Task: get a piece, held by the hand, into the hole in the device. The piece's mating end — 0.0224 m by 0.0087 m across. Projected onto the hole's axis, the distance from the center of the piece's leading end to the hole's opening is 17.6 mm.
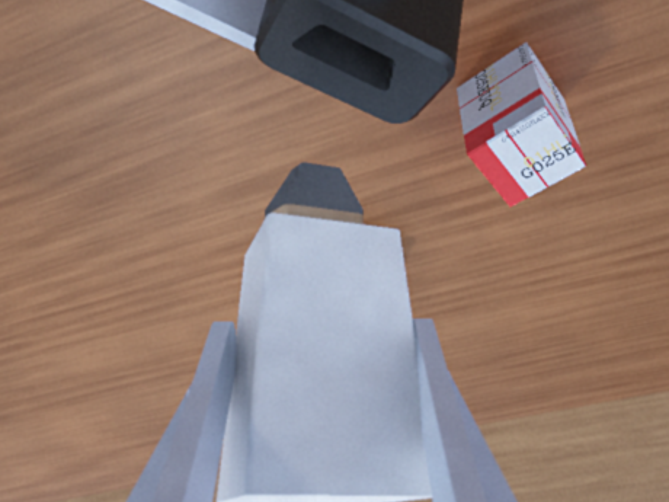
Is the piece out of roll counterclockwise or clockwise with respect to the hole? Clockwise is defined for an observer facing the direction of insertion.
counterclockwise
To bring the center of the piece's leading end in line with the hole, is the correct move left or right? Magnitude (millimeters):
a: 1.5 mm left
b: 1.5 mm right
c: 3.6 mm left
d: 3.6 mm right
b
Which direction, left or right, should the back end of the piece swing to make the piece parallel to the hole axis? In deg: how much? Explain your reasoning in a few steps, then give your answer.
Tip at [318, 169]
50 mm back along its center line: [320, 394]
If it were straight, that would be at [274, 383]
The difference has a component of 47.6 px right
At about 5.15 px/mm, that's 47.6 / 5.15 = 9.2 mm
Its back end leans asin(9.2 / 50) = 11° that way, so its tip points left
So: 11 deg left
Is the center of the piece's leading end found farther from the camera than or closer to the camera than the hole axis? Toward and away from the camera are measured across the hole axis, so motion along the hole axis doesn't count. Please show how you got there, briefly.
Tip at [318, 169], hole at [349, 56]
Gap along the axis ≈ 17.6 mm
Pushed straight in, it lands at [331, 107]
Its miss has a component of 53.4 px farther from the camera
Scale that way ≈ 3.21 px/mm
Offset = 53.4 / 3.21 = 16.6 mm
So: farther
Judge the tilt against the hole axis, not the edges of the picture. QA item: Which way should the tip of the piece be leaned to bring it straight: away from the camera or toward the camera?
The tip should be leaned 6° away from the camera.
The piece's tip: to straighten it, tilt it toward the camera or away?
Away, by 6°.
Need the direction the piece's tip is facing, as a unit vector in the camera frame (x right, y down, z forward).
[-0.01, -0.95, 0.31]
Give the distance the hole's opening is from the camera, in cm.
15.5 cm
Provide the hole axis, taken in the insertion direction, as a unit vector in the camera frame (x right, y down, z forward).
[0.16, -0.90, 0.41]
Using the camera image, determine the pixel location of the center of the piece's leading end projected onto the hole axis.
[335, 122]
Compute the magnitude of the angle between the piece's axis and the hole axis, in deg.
12
